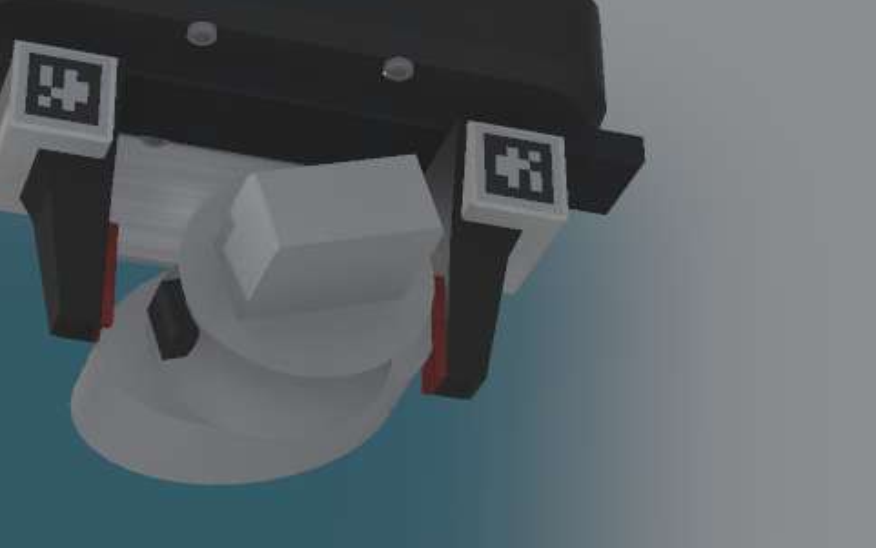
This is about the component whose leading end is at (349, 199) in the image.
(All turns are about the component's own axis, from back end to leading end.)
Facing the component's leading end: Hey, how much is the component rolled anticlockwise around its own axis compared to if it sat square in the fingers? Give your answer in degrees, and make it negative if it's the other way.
18
